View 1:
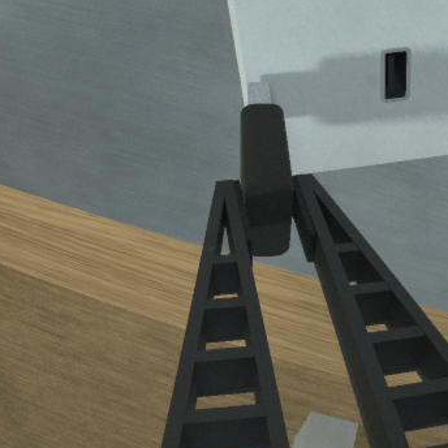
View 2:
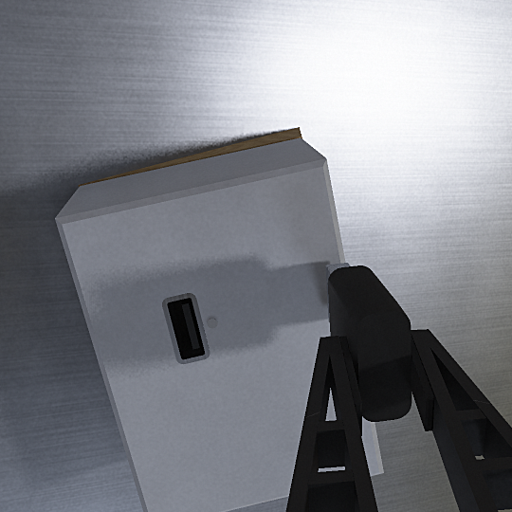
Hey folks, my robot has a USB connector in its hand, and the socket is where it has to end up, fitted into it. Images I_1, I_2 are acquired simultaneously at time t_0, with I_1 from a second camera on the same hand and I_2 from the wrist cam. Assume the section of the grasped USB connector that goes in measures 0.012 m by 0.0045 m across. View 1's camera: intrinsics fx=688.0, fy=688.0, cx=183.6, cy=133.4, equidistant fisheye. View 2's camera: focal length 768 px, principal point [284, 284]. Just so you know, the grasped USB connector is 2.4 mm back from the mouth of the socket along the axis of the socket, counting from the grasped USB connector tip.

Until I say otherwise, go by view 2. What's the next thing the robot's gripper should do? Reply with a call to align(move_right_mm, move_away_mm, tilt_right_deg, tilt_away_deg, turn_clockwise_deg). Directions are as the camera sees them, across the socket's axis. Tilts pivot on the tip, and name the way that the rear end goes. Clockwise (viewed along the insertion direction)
align(-30.5, -0.4, -1, -2, -7)

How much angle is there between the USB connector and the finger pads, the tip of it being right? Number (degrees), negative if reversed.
-5.5
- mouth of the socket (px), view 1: [395, 75]
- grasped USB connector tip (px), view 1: [258, 104]
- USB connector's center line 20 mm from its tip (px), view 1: [263, 166]
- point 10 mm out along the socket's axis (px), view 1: [406, 103]
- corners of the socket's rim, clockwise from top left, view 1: [384, 53], [406, 50], [405, 96], [384, 99]
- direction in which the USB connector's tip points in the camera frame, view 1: [0.03, -0.62, 0.79]
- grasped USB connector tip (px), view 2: [338, 292]
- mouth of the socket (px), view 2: [186, 329]
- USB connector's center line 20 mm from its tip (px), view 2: [362, 331]
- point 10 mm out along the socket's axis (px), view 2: [186, 348]
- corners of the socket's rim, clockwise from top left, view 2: [166, 302], [191, 297], [205, 354], [181, 360]
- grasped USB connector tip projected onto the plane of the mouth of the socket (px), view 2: [335, 288]
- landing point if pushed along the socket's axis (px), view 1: [257, 97]
